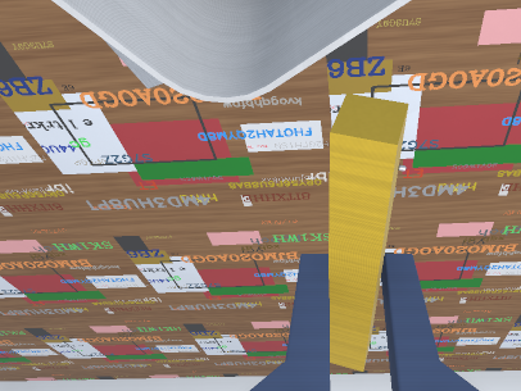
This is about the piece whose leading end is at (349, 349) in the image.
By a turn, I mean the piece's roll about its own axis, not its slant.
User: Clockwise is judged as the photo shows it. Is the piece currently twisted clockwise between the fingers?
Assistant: yes
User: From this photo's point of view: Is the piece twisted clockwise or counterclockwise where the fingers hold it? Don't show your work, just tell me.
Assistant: clockwise
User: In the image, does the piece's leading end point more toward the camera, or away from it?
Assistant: away
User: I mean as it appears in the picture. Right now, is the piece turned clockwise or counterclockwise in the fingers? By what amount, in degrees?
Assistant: 16° clockwise
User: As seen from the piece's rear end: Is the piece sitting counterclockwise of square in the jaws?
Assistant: no
